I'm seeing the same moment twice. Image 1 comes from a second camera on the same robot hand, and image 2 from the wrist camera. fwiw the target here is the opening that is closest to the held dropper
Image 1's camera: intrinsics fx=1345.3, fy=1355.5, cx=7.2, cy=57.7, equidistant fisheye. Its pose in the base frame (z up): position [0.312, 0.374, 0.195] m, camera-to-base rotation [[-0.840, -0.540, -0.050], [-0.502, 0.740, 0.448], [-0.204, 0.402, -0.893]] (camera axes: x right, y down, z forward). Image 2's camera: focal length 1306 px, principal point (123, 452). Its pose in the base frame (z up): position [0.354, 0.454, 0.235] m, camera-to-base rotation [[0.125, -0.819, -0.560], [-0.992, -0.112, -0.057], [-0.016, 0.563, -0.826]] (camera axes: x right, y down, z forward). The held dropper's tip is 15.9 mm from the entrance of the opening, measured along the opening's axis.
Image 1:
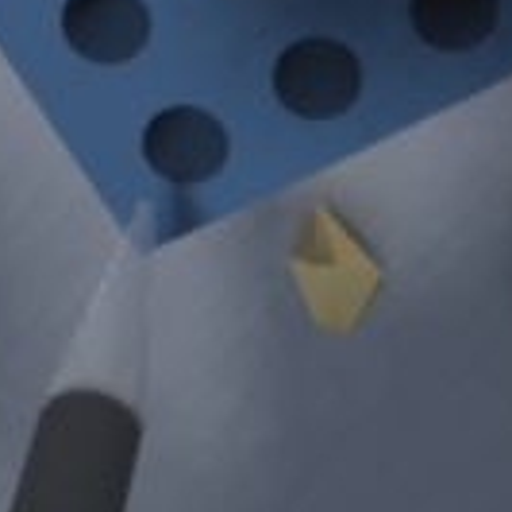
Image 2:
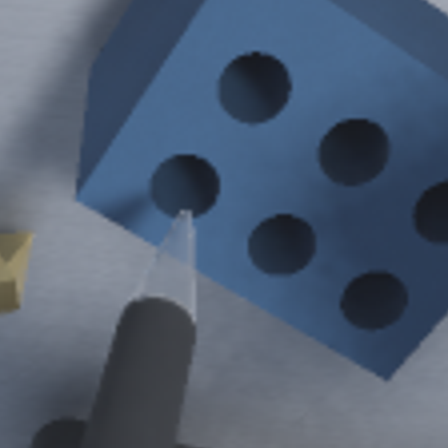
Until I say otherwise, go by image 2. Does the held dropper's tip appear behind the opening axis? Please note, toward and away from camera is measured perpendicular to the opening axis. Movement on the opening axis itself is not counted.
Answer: no

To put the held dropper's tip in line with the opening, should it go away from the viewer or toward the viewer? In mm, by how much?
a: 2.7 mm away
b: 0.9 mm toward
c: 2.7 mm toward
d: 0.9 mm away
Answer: a

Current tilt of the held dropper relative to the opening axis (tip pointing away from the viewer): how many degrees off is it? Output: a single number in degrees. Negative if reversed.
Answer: -1

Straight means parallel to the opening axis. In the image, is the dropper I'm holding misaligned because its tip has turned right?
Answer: Yes

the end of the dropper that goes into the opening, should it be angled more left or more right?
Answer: left
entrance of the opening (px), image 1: (185, 145)
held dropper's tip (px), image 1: (147, 208)
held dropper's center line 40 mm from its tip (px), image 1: (69, 505)
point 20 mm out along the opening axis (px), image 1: (167, 237)
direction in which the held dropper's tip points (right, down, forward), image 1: [0.24, -0.51, 0.83]
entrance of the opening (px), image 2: (185, 187)
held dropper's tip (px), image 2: (185, 215)
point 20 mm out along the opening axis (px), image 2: (188, 247)
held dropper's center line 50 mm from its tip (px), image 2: (133, 425)
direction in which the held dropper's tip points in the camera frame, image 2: [0.14, -0.57, 0.81]
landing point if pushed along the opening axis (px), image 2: (183, 169)
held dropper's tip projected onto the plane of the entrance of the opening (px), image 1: (163, 137)

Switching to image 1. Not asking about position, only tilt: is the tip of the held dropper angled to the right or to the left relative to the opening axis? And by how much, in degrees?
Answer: right, 1°

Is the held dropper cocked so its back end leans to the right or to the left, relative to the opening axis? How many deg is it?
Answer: left, 1°
